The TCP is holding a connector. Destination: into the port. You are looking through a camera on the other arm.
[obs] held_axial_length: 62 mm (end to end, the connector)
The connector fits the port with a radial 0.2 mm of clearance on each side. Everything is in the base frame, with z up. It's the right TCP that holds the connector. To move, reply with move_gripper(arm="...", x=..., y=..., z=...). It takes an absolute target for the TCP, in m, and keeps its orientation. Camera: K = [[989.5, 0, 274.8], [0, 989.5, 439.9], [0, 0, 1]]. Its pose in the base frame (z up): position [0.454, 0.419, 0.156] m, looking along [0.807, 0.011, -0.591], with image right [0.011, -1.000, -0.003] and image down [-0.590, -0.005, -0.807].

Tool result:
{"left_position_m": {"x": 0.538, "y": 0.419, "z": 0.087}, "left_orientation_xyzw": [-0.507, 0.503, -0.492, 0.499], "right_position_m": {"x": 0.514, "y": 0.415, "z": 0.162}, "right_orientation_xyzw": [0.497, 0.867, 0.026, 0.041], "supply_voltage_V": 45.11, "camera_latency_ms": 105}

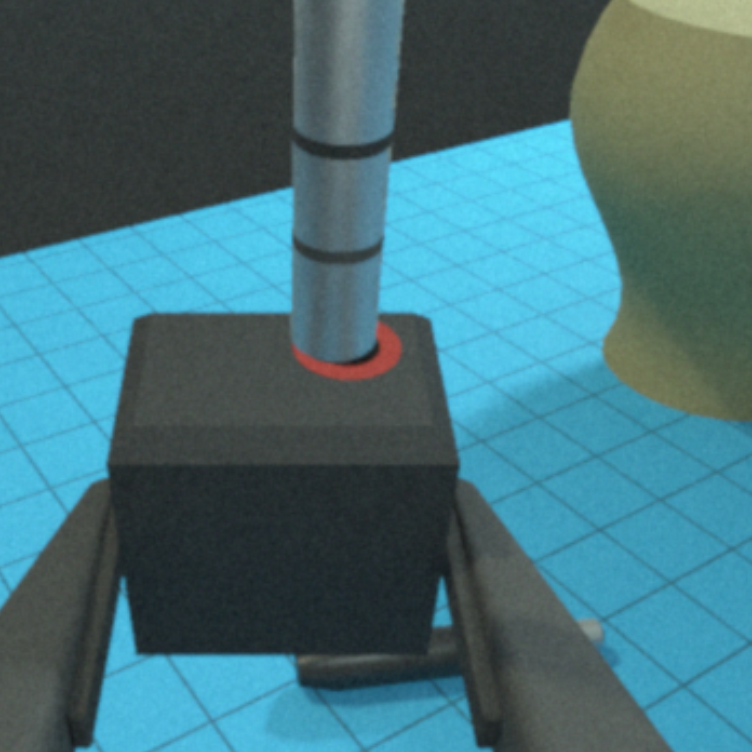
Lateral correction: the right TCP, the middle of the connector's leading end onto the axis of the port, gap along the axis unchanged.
move_gripper(arm="right", x=0.533, y=0.412, z=0.164)

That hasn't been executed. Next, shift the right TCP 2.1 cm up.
move_gripper(arm="right", x=0.514, y=0.415, z=0.183)
